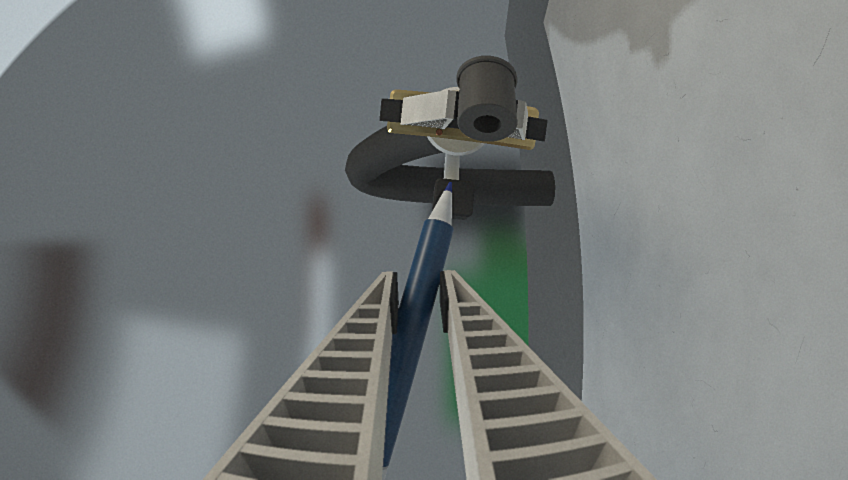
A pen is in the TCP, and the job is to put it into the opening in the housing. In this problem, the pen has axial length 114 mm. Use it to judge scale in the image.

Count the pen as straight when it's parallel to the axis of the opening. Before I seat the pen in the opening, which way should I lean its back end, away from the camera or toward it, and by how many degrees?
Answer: Away from the camera, by 2 degrees.
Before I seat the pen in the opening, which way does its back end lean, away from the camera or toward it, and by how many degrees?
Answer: Toward the camera, by 2 degrees.
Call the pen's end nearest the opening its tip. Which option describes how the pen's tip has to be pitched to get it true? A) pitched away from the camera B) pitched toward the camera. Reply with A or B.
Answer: B
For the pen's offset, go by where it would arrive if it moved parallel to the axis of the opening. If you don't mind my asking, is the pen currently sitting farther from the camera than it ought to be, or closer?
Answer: farther
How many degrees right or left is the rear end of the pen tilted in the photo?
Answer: 9° left.
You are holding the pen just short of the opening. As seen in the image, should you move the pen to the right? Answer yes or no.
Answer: Yes
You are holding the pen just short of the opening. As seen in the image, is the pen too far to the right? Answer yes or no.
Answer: No
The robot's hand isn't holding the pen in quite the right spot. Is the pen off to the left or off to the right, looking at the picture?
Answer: It's off to the left.
